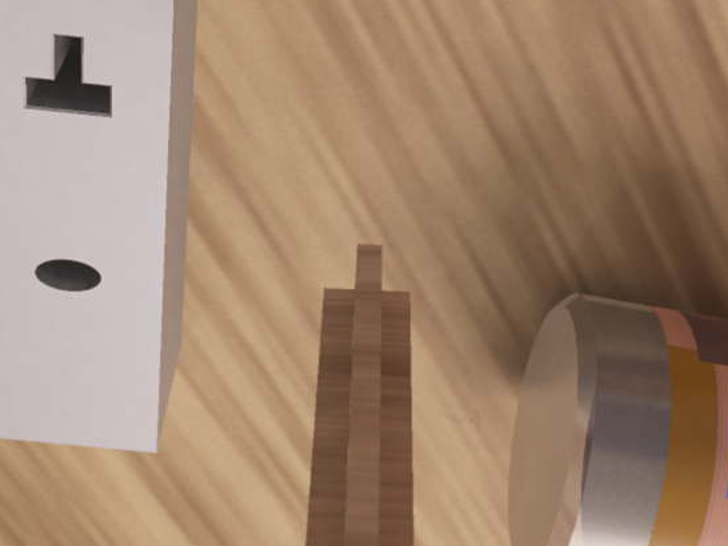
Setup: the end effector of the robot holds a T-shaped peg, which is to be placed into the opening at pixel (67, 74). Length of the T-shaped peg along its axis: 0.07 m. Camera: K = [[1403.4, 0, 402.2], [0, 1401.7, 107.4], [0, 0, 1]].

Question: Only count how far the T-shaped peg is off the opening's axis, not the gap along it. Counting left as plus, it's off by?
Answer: -38.3 mm

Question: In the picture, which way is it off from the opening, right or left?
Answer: right

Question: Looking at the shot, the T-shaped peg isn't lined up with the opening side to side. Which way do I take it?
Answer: Left

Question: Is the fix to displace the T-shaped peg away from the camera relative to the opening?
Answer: No

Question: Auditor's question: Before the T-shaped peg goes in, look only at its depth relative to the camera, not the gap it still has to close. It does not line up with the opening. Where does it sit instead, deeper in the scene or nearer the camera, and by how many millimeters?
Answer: Deeper in the scene, 4.1 mm

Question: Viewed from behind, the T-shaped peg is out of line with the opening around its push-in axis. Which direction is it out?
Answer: Counterclockwise
